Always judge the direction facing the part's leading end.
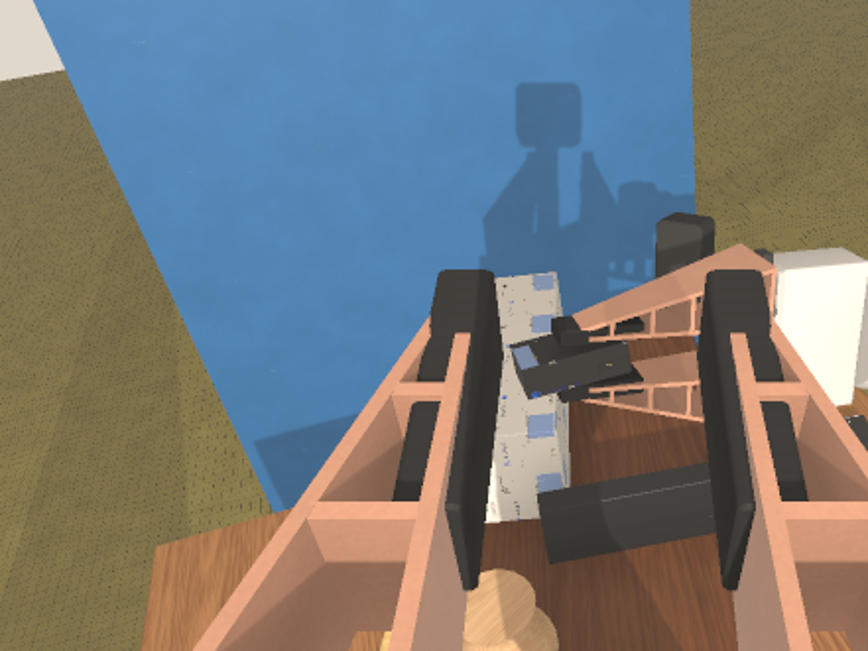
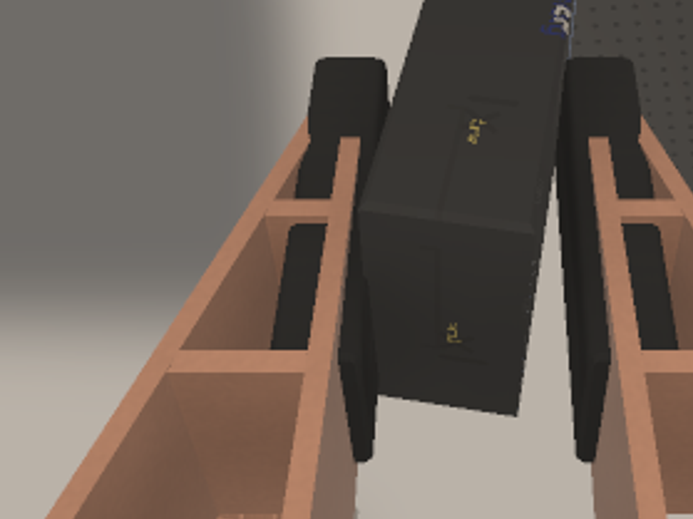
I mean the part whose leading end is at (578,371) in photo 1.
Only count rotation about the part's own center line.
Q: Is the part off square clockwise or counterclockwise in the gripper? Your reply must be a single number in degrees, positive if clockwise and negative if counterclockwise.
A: -9
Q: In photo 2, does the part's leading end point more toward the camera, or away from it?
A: Away
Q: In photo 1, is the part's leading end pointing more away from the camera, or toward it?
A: Toward
